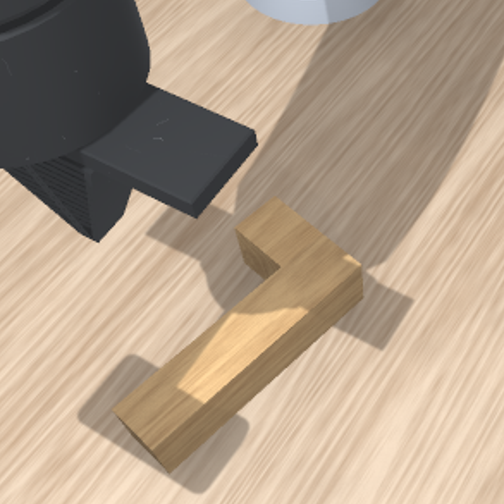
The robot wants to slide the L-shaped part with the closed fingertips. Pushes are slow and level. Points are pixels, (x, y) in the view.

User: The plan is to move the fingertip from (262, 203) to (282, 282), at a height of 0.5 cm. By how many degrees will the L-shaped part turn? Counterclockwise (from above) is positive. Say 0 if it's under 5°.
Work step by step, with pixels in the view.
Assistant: In the view, it goes mostly down.
The center of mass is at (256, 326). Projected to the push's height, it's at (259, 336).
The push's line passes right of the center of mass.
Pushing down, right of the center of mass, turns it clockwise.
Answer: -22
